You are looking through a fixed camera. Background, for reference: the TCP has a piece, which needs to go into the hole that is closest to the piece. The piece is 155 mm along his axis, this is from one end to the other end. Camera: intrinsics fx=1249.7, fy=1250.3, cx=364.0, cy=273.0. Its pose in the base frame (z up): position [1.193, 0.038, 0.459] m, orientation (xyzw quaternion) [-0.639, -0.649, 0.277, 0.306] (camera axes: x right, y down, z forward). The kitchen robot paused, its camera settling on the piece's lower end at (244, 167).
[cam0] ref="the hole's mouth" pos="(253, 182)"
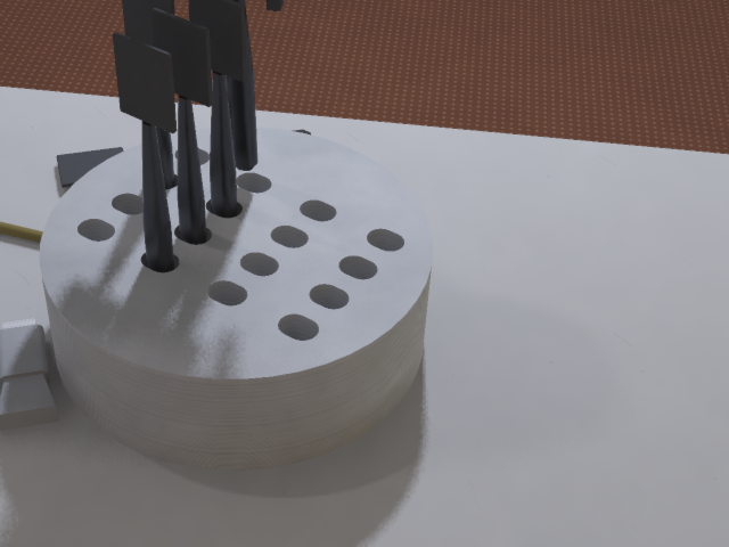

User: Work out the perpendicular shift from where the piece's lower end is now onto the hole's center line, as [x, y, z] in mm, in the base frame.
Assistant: [1.2, 4.6, 0.0]
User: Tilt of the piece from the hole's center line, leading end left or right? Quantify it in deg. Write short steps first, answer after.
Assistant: Leading end at (244, 167)
50 mm back along its center line: (240, 85)
If it were straight, that would be at (242, 85)
The difference has a component of 2.5 px left
At about 2.04 px/mm, that's 2.5 / 2.04 = 1.2 mm
Its tail end leans asin(1.2 / 50) = 1° that way, so its leading end points right
Answer: Right, 1°
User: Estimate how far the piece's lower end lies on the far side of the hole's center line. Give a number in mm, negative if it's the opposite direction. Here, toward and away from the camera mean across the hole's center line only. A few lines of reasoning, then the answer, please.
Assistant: Leading end at (244, 167), hole at (253, 182)
Gap along the axis ≈ 8.7 mm
Pushed straight in, it lands at (245, 180)
Its miss has a component of 1.8 px farther from the camera
Scale that way ≈ 1.16 px/mm
Offset = 1.8 / 1.16 = 1.6 mm
Answer: 1.6
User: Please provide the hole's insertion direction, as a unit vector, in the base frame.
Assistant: [0.00, 0.00, -1.00]
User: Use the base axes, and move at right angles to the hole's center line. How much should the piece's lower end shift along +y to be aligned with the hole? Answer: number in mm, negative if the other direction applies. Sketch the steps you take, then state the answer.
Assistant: Move right ≈ 4.5 mm, along [-0.08, 1.00, 0.00]
Move farther from the camera ≈ -1.6 mm, along [-1.00, -0.08, 0.00]
y: 4.5 × 1.0 + -1.6 × -0.08 = 4.6 mm
Answer: 4.6
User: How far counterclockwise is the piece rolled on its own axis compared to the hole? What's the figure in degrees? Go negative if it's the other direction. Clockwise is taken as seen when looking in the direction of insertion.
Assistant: 22
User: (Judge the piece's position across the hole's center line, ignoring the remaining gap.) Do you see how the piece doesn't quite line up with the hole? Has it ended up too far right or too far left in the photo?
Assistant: It's ended up too far left.
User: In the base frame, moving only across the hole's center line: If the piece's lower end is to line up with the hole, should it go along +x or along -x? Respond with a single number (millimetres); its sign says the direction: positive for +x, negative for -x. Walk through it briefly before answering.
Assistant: Move right ≈ 4.5 mm, along [-0.08, 1.00, 0.00]
Move farther from the camera ≈ -1.6 mm, along [-1.00, -0.08, 0.00]
x: 4.5 × -0.08 + -1.6 × -1.0 = 1.2 mm
Answer: 1.2
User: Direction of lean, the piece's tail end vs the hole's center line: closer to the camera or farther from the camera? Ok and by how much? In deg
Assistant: 0°
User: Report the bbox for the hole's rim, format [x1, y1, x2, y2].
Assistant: [235, 172, 271, 192]
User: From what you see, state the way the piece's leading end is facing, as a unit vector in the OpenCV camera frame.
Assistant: [-0.02, 0.75, 0.66]
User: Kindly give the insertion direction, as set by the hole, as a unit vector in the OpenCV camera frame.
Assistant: [-0.04, 0.75, 0.66]
